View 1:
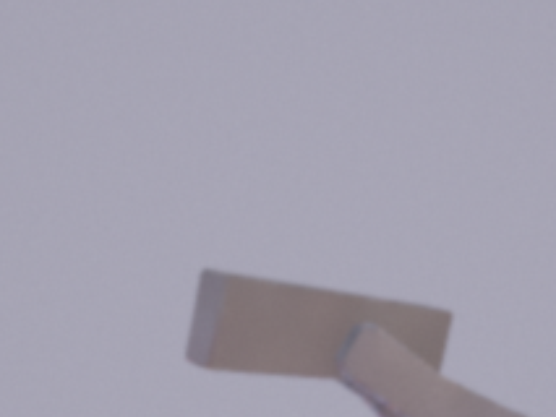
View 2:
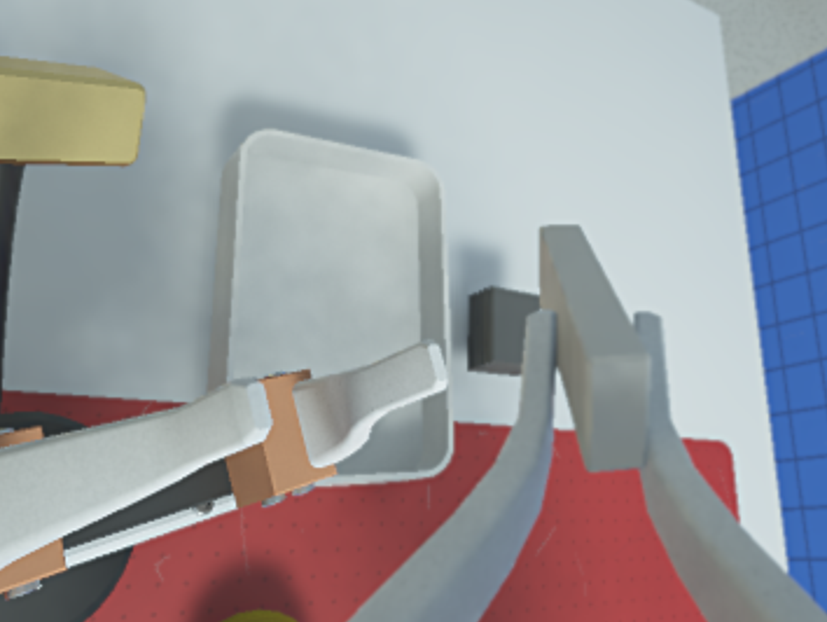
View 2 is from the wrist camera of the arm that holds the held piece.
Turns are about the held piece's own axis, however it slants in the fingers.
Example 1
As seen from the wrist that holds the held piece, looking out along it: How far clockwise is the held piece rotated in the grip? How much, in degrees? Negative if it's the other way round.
1

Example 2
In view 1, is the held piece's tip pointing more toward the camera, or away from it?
toward
